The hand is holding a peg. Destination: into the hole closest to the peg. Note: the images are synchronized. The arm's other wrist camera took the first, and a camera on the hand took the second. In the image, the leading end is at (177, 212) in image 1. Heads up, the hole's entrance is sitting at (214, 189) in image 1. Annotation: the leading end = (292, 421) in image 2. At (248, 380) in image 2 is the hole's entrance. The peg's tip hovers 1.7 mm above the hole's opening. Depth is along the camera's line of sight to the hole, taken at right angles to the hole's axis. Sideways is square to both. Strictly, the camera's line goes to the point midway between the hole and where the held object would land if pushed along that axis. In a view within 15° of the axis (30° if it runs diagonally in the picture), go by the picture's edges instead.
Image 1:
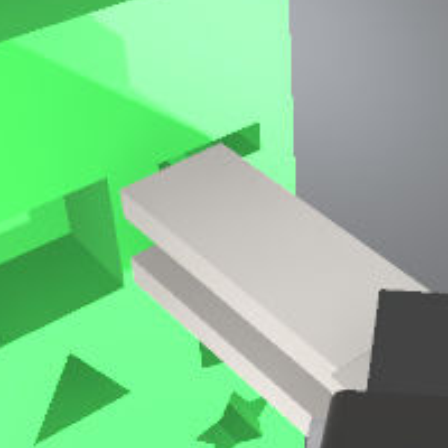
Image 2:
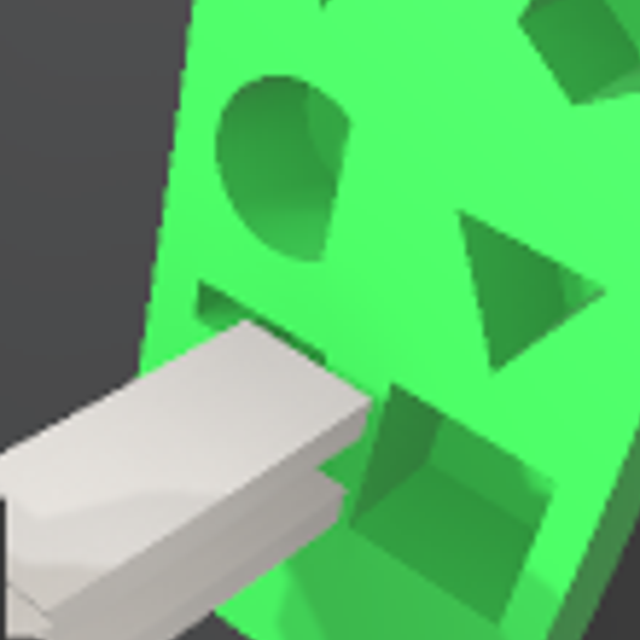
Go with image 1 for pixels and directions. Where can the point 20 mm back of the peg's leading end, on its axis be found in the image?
(254, 273)

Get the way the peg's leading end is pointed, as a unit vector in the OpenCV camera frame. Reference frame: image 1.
[-0.70, -0.44, 0.56]

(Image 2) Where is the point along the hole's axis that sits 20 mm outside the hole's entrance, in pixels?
(139, 451)

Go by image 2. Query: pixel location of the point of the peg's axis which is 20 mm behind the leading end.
(178, 494)

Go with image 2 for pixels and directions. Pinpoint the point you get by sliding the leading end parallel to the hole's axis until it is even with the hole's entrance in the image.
(300, 415)

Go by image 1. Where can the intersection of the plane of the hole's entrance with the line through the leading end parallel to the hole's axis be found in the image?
(172, 207)

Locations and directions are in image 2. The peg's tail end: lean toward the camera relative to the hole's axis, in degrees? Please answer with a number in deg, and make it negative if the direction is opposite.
-1

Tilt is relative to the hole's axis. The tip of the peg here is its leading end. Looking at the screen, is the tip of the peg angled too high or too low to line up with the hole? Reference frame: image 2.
Too low

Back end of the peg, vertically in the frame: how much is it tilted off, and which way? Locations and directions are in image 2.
2°, up

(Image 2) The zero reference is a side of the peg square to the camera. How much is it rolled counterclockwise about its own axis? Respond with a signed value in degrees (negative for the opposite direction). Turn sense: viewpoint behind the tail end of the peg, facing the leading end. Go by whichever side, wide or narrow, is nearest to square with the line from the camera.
33

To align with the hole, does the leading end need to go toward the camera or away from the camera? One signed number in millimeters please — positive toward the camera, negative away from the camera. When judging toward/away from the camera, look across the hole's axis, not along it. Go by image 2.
-4.2

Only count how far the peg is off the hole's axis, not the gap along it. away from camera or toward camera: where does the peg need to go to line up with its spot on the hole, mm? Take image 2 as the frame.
away from camera, 4.2 mm

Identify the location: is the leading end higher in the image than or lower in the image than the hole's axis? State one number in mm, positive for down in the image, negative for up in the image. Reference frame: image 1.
6.7
